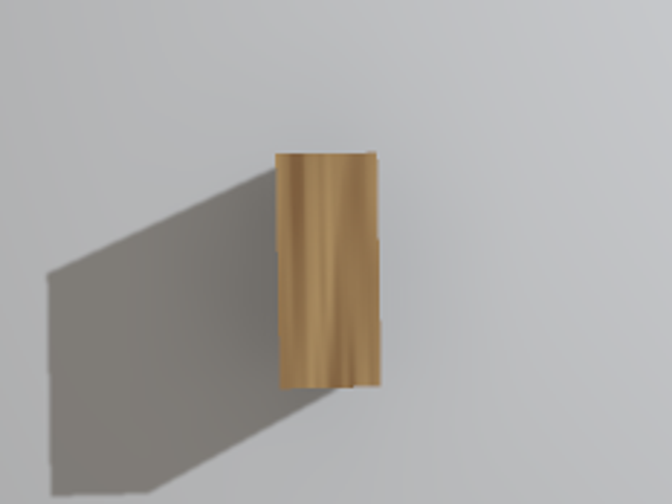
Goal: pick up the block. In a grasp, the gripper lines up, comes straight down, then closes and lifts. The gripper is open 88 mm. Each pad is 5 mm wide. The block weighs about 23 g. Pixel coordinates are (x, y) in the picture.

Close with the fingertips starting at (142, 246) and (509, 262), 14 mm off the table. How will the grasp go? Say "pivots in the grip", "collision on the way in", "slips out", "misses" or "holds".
holds
